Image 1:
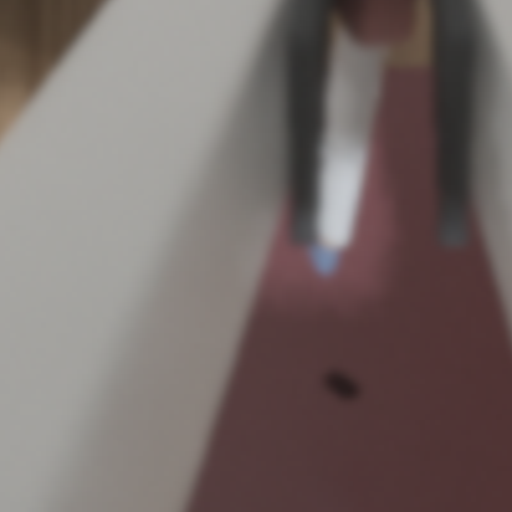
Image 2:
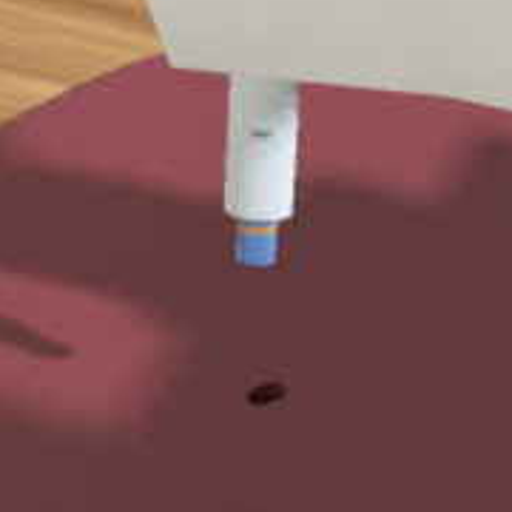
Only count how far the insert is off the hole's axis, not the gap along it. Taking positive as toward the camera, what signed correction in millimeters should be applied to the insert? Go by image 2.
-1.0 mm
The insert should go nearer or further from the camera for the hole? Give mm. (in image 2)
Further, 1.0 mm.
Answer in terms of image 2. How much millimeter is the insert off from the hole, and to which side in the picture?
1.7 mm to the left
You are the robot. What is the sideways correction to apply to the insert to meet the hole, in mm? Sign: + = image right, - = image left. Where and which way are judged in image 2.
+1.7 mm
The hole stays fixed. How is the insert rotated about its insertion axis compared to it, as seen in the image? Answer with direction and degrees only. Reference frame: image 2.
clockwise 32 degrees
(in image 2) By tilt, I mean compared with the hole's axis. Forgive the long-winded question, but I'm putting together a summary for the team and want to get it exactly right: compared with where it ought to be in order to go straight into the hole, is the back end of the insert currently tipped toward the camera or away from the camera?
Away
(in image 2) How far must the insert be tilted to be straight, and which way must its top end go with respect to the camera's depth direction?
8 degrees, top end toward the camera
